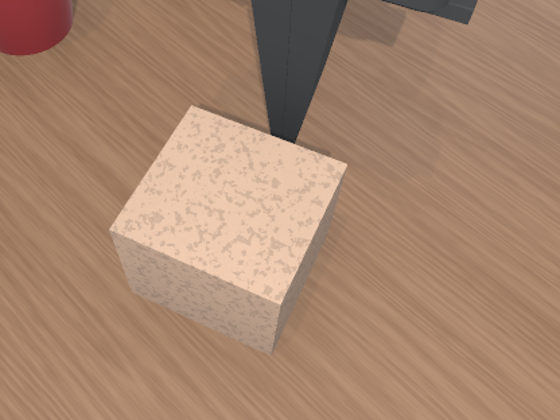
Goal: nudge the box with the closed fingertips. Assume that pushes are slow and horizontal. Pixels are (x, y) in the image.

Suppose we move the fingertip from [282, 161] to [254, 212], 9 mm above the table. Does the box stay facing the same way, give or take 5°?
Yes
